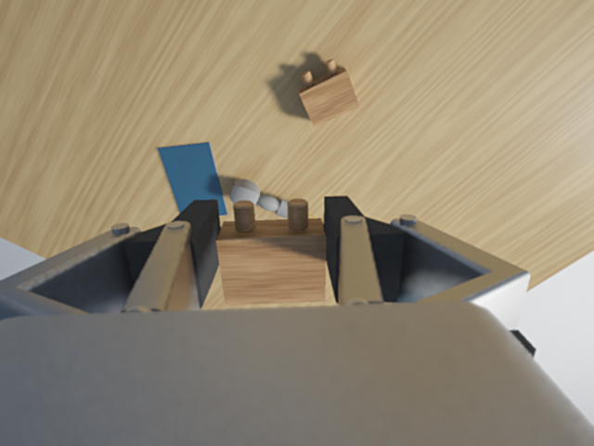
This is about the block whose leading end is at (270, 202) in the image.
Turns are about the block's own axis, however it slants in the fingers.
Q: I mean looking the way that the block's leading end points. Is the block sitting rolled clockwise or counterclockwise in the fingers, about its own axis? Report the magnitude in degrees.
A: 0.5° clockwise
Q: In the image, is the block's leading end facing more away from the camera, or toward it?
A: Toward
